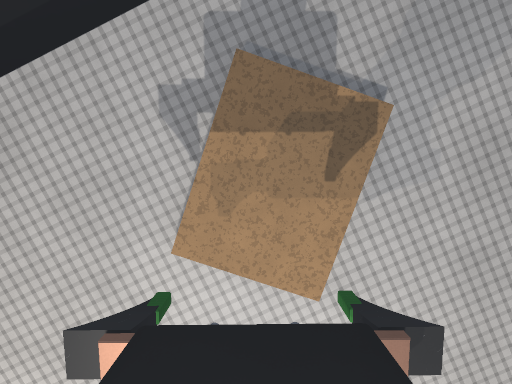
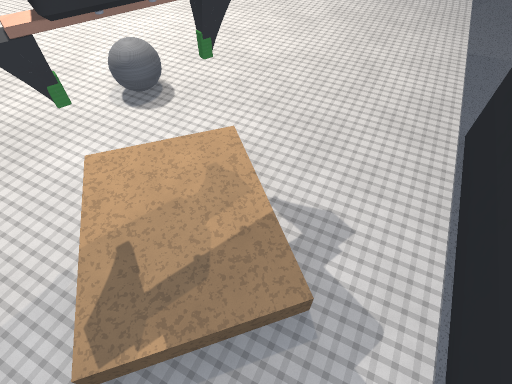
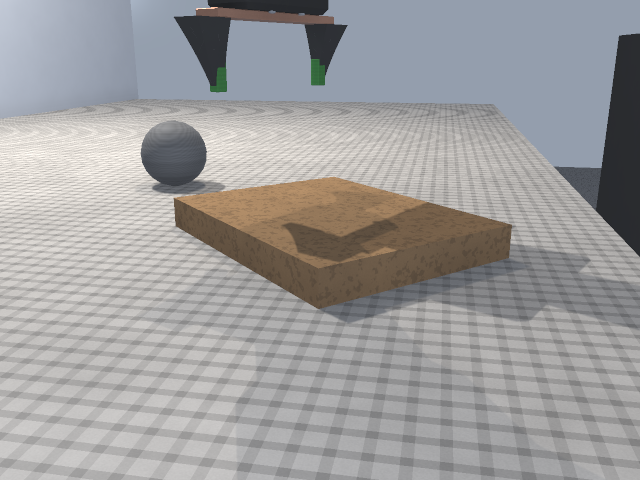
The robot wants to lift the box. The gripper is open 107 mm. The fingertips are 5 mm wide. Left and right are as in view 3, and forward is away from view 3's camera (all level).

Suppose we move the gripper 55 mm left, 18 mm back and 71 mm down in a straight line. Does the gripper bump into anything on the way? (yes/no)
no
